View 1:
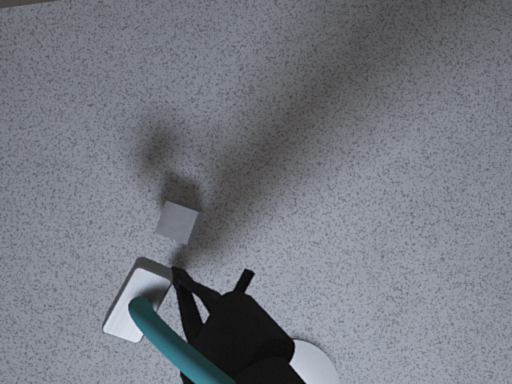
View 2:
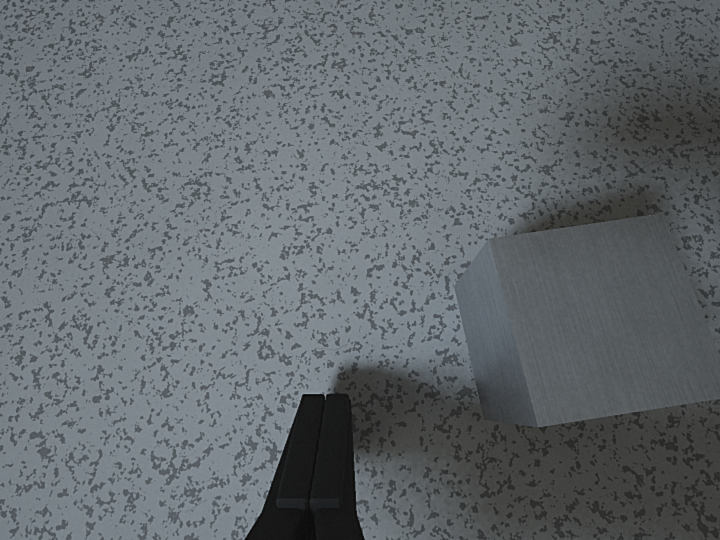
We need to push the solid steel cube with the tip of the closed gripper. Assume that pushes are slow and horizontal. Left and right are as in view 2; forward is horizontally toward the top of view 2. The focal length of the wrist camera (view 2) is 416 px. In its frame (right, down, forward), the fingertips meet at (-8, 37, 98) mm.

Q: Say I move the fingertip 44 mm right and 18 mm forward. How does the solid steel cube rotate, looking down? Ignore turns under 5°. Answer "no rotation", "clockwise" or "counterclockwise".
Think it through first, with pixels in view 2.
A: The push goes from (326, 425) to (508, 348).
In view 2, it goes mostly right.
The center of mass is at (562, 328). Projected to the push's height, it's at (543, 336).
The push's line passes through the center of mass.
Pushing right, through the center of mass, slides it with almost no turn.
Answer: no rotation

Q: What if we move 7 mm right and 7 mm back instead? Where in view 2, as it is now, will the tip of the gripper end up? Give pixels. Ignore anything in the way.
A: (358, 457)
